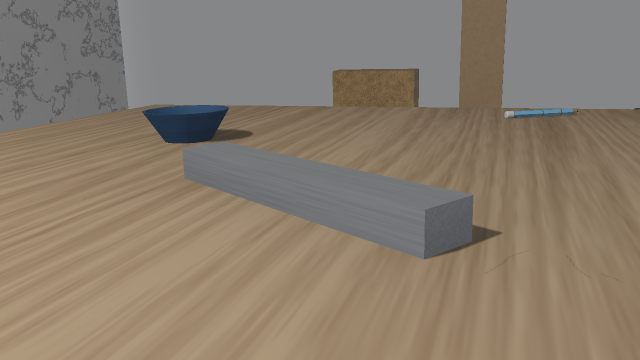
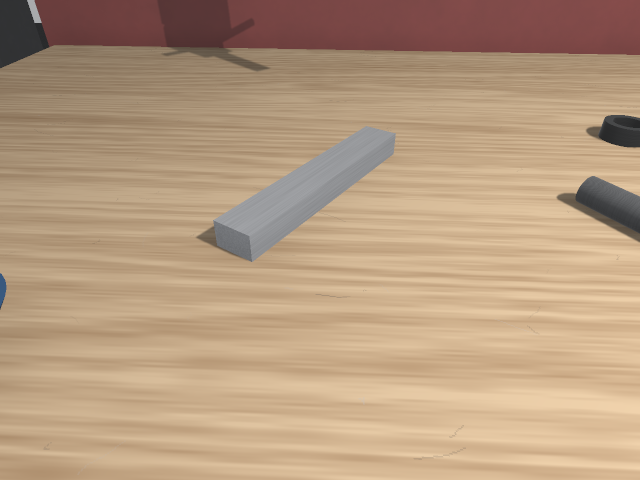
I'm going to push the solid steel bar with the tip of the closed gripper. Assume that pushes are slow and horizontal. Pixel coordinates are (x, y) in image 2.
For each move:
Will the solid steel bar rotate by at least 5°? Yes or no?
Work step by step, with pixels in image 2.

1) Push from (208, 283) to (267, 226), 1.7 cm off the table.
Center of mass: (320, 180)
The line of the push goes through the center of mass.
That leaves almost no lever to turn it.
Answer: No
